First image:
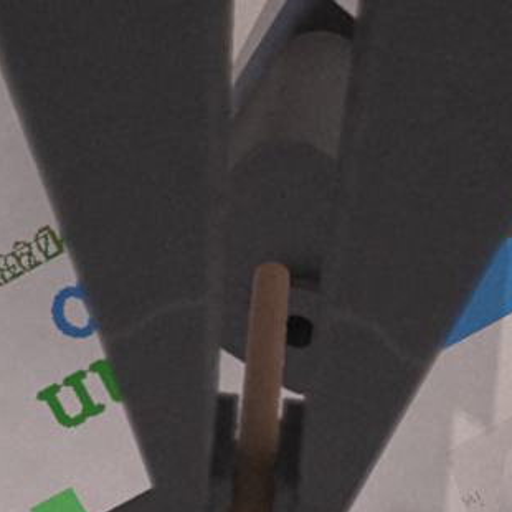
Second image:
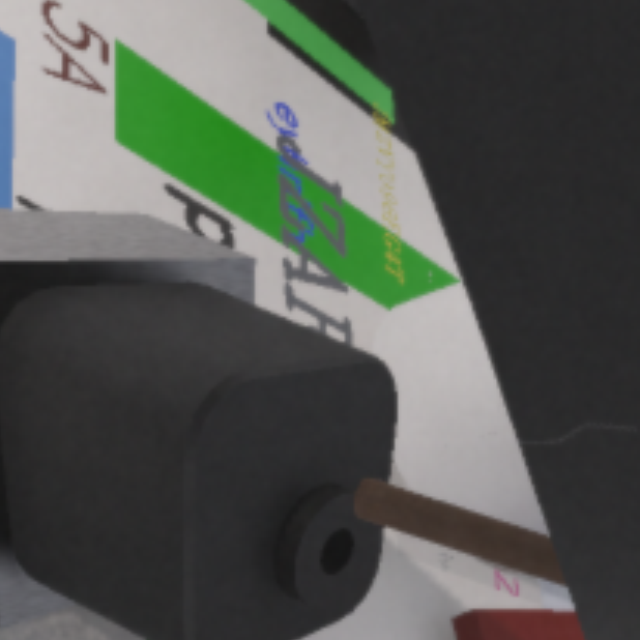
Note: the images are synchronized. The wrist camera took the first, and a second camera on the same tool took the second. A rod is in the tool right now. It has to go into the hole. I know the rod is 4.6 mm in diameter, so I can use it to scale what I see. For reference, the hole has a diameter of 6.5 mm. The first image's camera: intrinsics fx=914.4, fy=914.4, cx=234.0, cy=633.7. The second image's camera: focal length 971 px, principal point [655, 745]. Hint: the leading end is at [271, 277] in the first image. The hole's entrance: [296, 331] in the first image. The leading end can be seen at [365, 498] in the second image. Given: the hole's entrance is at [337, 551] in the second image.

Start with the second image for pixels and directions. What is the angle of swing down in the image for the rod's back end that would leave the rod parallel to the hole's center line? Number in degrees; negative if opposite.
6.1

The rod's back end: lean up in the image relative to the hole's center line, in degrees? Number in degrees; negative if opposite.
6.1
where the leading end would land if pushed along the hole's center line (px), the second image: [278, 458]

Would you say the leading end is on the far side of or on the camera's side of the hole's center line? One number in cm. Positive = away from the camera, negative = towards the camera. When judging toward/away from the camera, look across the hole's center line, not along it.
-1.76

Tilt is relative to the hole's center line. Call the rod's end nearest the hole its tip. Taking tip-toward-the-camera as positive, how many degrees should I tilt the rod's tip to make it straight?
-4.3 degrees

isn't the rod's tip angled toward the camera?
yes
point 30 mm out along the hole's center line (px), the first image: [258, 478]
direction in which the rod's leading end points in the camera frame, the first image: [0.08, -0.86, 0.50]
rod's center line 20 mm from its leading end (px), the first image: [261, 388]
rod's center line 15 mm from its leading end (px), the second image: [488, 538]
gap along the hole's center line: 1.20 cm
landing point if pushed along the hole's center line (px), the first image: [288, 220]
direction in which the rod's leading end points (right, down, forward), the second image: [-0.93, -0.33, 0.15]

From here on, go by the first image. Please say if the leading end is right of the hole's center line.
no

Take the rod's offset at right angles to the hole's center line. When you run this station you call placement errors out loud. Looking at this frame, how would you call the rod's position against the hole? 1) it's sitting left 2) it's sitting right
1
